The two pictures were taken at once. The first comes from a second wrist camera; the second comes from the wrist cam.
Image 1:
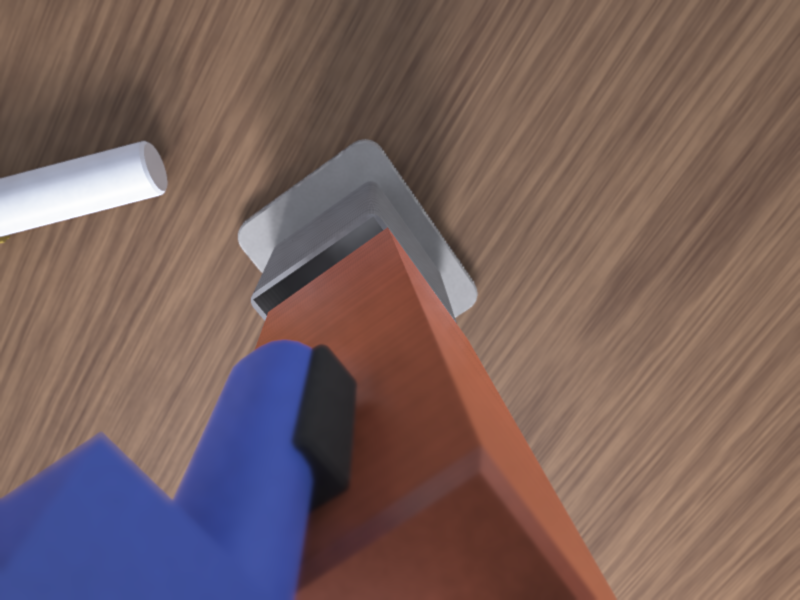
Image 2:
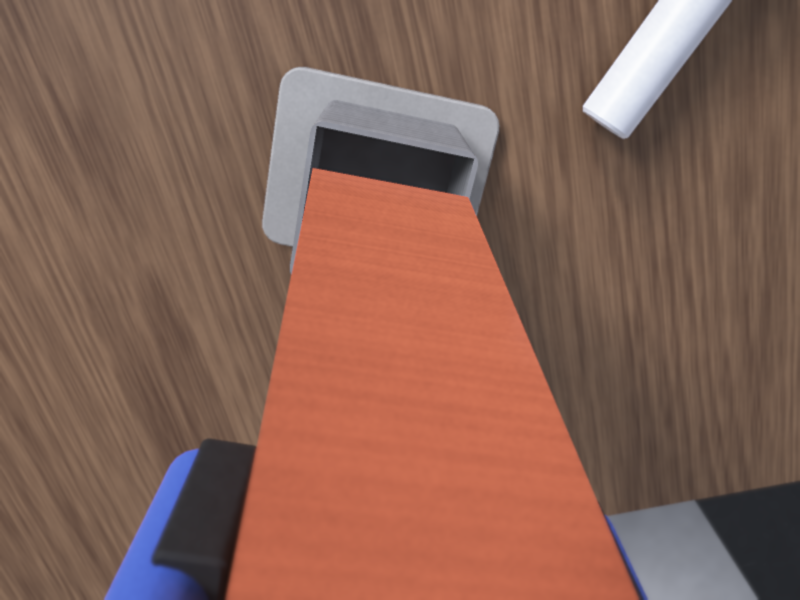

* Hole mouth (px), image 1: (356, 315)
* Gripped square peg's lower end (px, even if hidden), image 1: (370, 325)
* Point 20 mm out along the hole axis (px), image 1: (354, 347)
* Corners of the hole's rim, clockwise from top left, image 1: (253, 299), (373, 216), (455, 330), (340, 403)
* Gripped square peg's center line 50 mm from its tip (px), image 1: (383, 413)
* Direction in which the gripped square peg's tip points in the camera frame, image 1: [-0.09, -0.27, 0.96]
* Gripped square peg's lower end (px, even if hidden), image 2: (376, 251)
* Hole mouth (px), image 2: (381, 218)
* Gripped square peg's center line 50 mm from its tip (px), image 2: (383, 375)
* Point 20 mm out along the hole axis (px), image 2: (380, 244)
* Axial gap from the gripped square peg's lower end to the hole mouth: 12.6 mm
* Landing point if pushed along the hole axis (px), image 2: (377, 235)
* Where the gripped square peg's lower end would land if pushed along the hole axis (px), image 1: (370, 306)

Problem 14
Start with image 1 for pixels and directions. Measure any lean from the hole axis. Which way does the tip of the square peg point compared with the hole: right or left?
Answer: Left

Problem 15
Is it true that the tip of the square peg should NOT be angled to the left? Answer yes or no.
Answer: yes

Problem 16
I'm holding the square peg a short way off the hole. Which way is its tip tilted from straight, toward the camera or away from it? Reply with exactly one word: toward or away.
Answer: away

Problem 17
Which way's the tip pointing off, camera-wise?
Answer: Away from the camera.

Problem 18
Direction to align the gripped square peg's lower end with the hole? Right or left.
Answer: Left

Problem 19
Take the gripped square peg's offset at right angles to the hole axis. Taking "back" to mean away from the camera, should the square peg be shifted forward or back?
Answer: back

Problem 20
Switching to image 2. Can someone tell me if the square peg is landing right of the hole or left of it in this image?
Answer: It's landing left of it.

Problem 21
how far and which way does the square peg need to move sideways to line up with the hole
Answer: 0.8 mm right

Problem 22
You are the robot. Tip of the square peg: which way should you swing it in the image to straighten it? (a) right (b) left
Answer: a
